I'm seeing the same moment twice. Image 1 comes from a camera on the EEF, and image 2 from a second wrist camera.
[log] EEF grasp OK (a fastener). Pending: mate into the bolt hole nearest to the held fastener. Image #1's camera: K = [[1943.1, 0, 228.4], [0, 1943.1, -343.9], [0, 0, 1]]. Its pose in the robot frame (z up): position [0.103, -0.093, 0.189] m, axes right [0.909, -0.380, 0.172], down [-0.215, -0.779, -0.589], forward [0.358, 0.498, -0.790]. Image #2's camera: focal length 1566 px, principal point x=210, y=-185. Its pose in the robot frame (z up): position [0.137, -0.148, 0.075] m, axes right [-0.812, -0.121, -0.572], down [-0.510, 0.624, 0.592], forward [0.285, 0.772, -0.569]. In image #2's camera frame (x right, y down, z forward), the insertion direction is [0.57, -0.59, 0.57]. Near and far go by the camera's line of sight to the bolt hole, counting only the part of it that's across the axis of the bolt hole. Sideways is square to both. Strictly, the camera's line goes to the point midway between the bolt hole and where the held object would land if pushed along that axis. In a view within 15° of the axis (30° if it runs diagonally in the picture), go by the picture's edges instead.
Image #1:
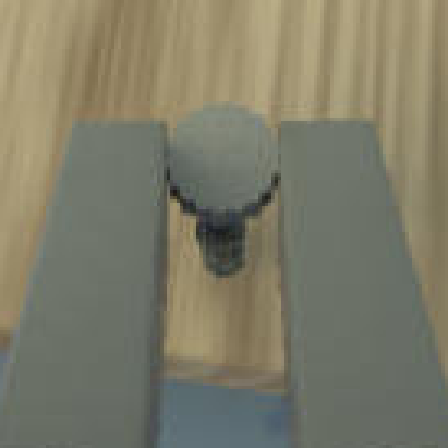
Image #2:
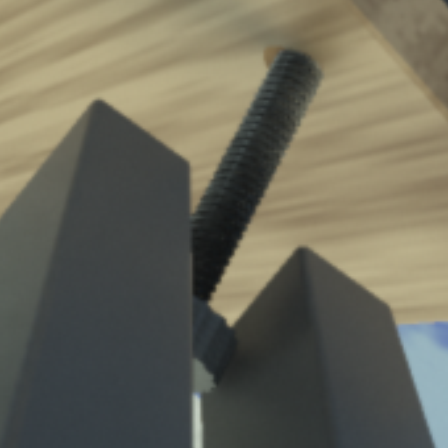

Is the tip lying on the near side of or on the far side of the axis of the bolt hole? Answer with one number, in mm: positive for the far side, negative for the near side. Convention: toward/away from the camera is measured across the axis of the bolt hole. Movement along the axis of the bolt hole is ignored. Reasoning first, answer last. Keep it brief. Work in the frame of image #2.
Image #2: tip at x=301, y=64, bolt hole at x=289, y=69
Image #1: tip at x=223, y=258, bolt hole at x=221, y=232
Let g be the gap along the axis, d the offset away from image #2's camera, and s the offset to the right in image #2
s ≈ 0.4 mm
In image #2 it looks -0.8 mm out along the axis: 0.87 g + 0.49 d = -0.8
In image #1 it looks 1.1 mm across the axis (right is positive): -0.6 d - 0.8 s = 1.1
Solving: g = 0.4 mm, d = -2.4 mm
So: -2.4
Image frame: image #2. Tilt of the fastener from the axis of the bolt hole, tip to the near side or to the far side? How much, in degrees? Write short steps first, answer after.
If it were straight, the fastener would be seen about 60° from end-on
It's seen about 62° from end-on
Its back end leans 62 - 60 = 2° to the far side, so its tip points to the near side
So: 2° to the near side
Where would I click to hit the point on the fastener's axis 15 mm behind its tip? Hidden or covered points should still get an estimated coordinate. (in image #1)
x=222, y=197
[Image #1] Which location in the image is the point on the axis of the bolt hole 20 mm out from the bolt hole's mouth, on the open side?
x=260, y=149
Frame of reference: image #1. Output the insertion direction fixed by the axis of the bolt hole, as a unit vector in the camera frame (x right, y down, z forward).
[-0.17, 0.59, 0.79]
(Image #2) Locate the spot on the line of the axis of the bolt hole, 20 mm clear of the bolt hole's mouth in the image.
x=132, y=267
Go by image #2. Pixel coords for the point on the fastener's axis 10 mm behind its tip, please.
x=243, y=175
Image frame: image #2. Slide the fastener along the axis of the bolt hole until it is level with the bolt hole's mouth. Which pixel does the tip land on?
x=304, y=60
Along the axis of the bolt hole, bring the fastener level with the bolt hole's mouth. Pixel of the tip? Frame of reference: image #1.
x=222, y=259
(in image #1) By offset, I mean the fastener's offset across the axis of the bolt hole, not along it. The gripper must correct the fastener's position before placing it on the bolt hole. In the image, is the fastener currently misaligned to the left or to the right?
To the right
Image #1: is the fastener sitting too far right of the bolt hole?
yes
